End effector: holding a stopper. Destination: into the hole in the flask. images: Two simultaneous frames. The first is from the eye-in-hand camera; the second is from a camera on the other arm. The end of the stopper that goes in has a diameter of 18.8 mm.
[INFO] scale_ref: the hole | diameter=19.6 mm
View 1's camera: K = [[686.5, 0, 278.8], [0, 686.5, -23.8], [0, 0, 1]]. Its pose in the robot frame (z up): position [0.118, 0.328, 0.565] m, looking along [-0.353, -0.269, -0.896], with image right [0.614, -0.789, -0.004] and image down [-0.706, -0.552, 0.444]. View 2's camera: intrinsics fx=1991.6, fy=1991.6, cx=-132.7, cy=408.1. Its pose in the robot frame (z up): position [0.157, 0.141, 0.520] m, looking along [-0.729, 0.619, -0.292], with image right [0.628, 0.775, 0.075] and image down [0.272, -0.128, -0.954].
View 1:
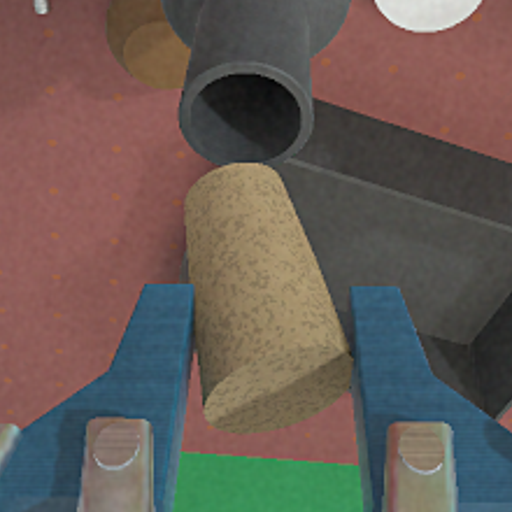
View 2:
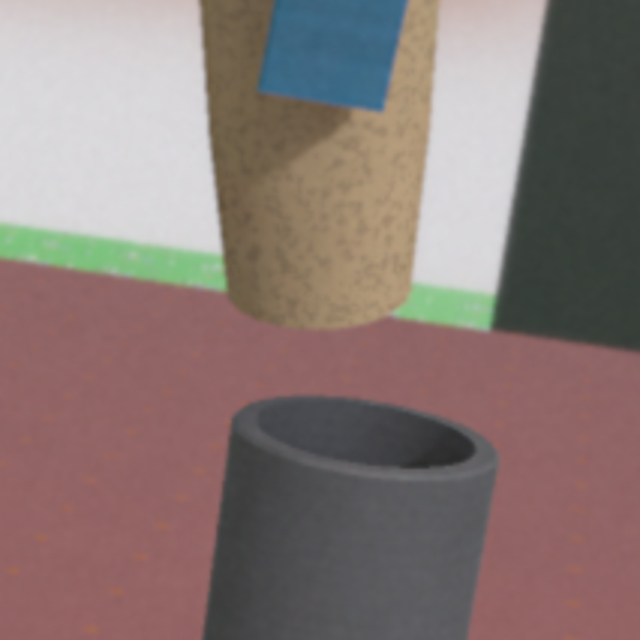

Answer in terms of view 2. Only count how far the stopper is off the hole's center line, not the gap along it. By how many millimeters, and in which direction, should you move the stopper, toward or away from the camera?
1.2 mm toward the camera

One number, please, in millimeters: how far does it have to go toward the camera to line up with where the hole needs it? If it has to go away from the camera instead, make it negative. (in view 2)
+1.2 mm

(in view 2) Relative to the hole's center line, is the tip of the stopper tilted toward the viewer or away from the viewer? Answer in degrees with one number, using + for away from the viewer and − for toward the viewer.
15

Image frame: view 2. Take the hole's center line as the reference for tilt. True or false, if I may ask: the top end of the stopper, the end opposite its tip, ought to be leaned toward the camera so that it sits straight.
False

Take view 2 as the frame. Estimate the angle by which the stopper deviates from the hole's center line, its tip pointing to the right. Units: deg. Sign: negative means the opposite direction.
7

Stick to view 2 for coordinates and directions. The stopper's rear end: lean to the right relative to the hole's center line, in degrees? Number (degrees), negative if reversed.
-7

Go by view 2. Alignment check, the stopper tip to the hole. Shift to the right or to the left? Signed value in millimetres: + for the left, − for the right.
-5.9

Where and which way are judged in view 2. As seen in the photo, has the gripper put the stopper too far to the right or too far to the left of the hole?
It has put it too far to the left.
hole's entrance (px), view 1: [245, 119]
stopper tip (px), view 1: [234, 197]
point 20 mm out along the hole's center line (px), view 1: [239, 204]
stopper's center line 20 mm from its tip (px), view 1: [262, 313]
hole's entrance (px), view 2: [364, 432]
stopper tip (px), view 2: [318, 287]
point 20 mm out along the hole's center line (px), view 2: [398, 215]
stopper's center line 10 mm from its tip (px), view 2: [318, 185]
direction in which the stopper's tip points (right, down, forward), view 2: [0.11, 0.86, 0.49]
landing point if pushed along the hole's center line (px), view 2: [298, 419]
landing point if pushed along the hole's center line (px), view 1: [238, 146]
